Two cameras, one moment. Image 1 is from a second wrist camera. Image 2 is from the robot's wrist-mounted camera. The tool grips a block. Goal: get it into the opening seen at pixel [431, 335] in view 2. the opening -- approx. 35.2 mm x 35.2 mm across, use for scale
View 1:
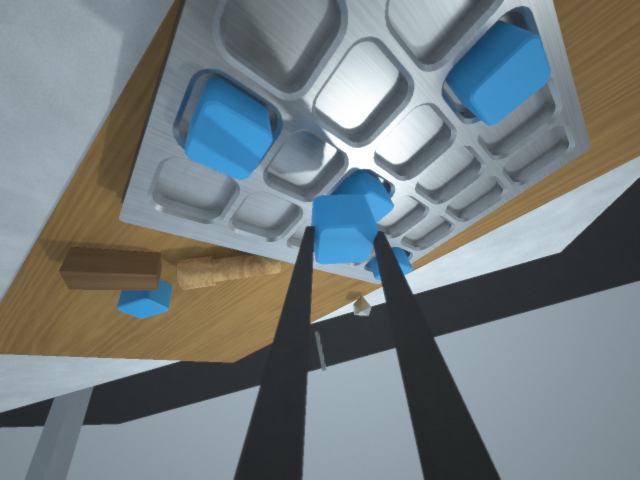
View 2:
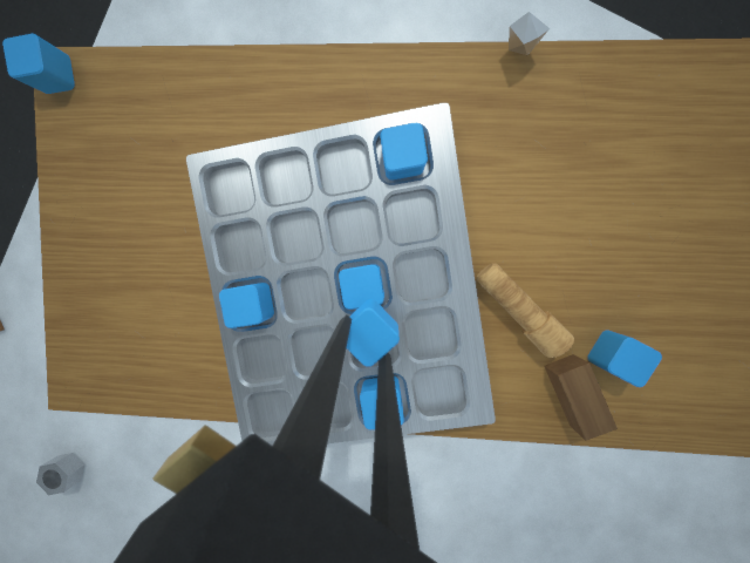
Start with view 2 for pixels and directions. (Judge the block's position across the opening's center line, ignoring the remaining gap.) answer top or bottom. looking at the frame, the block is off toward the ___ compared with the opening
top

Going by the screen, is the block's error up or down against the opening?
The error is up on the screen.

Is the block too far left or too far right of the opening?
left

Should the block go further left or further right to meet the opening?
right

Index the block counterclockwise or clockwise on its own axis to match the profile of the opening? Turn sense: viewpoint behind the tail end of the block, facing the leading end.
Clockwise

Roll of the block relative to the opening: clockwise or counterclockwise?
Counterclockwise

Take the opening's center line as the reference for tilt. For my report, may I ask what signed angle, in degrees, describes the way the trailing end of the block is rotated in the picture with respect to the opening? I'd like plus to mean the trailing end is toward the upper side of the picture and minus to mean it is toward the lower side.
-6°

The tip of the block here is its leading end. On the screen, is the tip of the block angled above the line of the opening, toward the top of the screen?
Yes
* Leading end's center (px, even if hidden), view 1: (337, 214)
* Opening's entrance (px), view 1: (266, 219)
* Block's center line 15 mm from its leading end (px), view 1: (342, 234)
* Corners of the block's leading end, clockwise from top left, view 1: (314, 195), (365, 194), (356, 230), (312, 232)
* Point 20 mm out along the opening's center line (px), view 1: (269, 244)
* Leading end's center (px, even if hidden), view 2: (370, 325)
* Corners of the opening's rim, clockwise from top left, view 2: (403, 314), (452, 307), (460, 355), (410, 362)
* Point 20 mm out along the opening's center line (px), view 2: (435, 343)
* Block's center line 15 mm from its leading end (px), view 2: (369, 333)
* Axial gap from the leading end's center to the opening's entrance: 0.022 m
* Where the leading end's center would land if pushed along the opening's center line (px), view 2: (372, 318)
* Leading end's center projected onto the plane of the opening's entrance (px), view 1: (328, 187)
